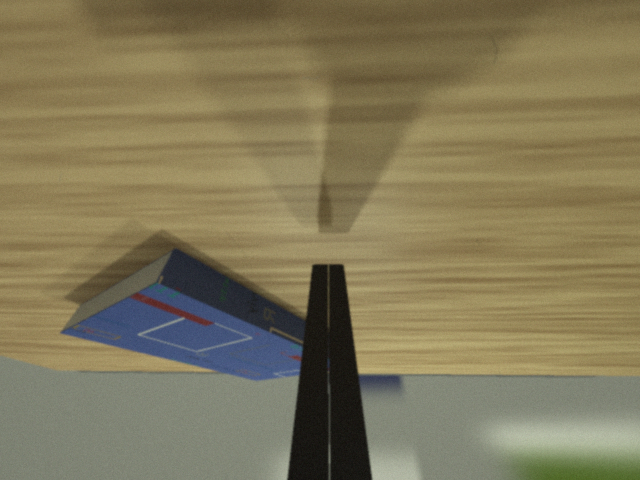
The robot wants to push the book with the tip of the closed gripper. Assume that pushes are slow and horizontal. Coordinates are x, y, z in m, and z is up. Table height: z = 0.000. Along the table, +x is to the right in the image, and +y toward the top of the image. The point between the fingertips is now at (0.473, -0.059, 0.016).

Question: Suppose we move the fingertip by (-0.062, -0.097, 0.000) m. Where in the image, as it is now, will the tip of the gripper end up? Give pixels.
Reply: (243, 340)

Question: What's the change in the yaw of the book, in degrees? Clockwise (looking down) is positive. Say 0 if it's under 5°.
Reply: 0
